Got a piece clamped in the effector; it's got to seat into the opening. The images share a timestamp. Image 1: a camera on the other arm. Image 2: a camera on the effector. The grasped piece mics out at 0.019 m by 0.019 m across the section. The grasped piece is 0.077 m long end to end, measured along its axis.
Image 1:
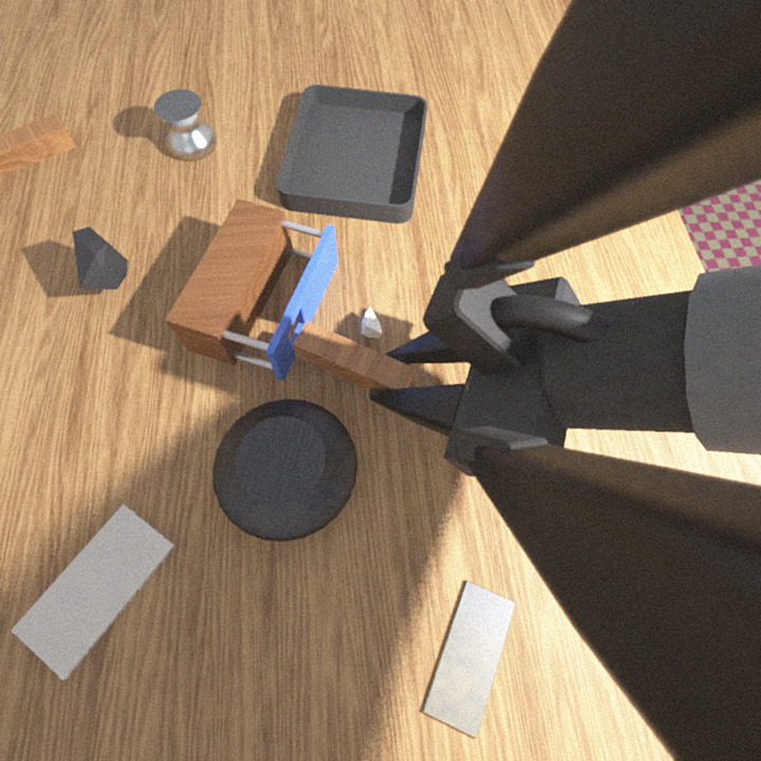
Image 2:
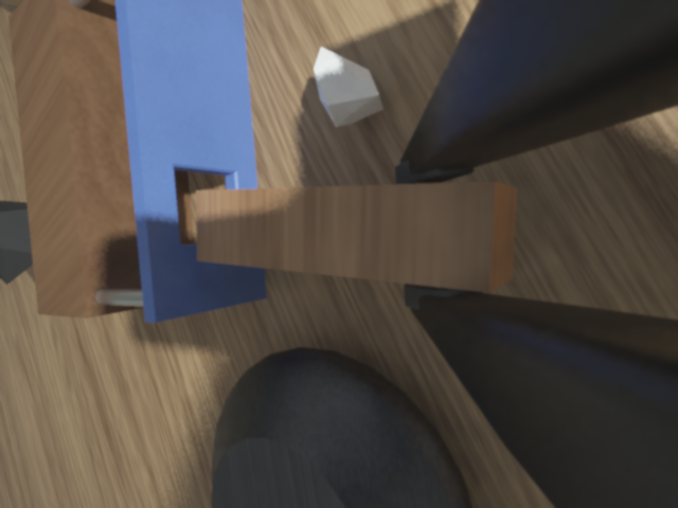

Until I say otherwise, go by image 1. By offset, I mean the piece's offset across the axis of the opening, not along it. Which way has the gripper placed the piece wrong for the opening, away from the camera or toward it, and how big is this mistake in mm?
Toward the camera, 3.0 mm.

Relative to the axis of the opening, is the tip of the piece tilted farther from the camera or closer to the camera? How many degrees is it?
1° farther

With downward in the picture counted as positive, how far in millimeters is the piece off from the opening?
+5.4 mm
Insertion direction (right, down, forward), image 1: [-0.95, -0.30, 0.11]
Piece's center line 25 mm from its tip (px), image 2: (291, 227)
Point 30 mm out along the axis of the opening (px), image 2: (286, 193)
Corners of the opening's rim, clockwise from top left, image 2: (175, 165), (235, 172), (241, 241), (182, 244)
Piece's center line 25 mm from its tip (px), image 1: (335, 354)
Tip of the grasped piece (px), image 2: (223, 225)

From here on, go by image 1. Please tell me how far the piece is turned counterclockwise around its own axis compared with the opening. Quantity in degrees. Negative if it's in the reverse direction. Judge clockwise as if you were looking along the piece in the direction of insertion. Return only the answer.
0
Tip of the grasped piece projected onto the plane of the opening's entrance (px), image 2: (211, 227)
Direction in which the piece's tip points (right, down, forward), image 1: [-0.91, -0.40, 0.13]
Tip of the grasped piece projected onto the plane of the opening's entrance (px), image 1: (293, 336)
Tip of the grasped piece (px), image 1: (301, 339)

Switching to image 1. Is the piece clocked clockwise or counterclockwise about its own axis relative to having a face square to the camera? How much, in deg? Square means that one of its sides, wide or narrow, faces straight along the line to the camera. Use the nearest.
23° clockwise
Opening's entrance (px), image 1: (297, 329)
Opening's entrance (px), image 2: (210, 206)
